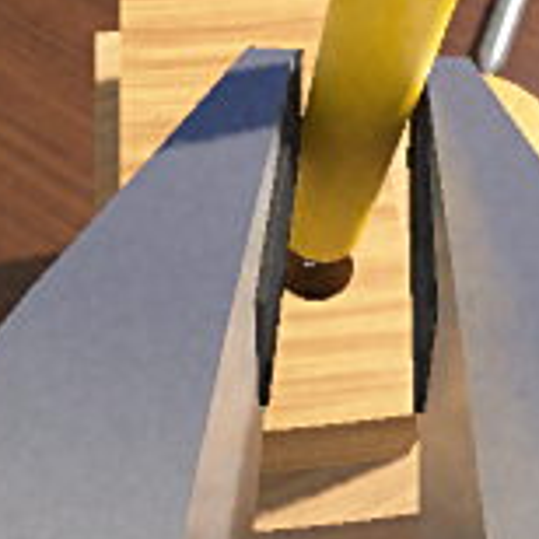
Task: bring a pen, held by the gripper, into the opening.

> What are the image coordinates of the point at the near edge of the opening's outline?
(312, 301)
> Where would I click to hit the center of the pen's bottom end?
(309, 263)
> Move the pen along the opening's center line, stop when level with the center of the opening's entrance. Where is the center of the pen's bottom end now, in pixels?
(309, 263)
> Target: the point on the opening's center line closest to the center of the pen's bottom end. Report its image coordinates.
(314, 265)
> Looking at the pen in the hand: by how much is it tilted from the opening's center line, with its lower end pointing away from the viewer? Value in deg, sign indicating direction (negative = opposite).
0
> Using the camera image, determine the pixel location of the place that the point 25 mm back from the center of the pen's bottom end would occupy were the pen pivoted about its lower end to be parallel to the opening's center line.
(312, 184)
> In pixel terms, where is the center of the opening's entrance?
(314, 265)
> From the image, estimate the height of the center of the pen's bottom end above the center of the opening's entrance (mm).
0.2
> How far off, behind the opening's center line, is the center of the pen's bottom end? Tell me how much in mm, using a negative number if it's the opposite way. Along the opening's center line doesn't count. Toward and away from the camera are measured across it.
0.2
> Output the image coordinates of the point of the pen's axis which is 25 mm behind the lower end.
(333, 186)
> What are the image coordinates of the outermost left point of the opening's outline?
(275, 263)
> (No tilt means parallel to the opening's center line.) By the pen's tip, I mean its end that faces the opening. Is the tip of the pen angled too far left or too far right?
Too far left
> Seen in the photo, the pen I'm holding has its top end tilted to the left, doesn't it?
No
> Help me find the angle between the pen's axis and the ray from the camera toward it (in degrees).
22
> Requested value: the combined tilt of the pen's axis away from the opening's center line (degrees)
5
